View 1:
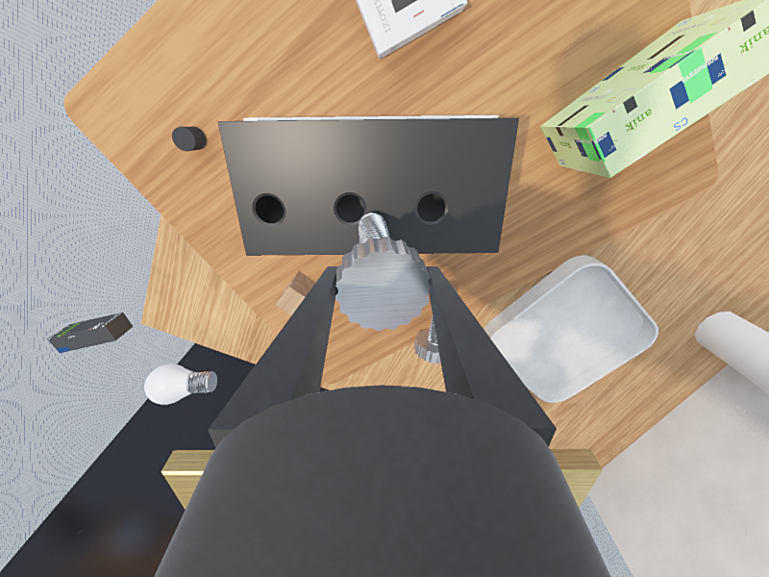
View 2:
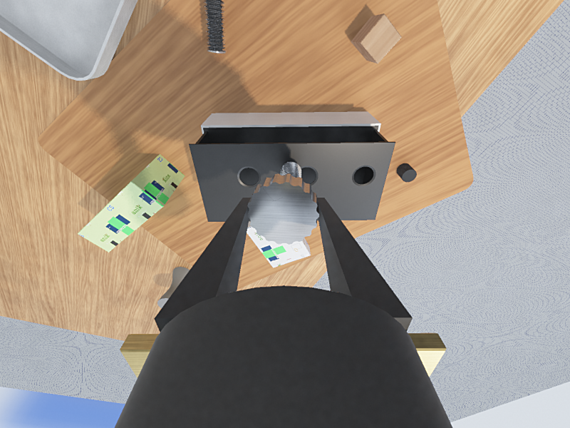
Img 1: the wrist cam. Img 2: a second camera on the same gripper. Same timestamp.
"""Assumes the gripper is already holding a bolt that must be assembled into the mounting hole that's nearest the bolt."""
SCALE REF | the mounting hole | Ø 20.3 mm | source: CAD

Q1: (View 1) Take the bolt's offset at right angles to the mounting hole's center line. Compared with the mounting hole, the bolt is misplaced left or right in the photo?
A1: Right
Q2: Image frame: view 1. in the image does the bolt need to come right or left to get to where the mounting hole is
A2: left
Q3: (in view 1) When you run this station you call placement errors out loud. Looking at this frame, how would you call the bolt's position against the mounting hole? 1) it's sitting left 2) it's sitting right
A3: 2
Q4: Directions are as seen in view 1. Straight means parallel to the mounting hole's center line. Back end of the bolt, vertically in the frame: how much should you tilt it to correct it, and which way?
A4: 7°, up
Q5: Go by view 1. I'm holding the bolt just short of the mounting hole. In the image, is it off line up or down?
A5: down
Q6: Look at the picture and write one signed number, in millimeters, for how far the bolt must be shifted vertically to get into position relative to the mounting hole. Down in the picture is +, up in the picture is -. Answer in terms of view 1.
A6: -10.0 mm
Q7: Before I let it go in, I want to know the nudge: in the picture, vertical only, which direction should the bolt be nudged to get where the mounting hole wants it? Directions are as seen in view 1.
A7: Up
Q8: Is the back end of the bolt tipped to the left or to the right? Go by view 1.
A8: right
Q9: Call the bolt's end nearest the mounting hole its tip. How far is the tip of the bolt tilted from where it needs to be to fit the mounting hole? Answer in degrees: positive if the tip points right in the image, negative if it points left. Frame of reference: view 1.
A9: -5°
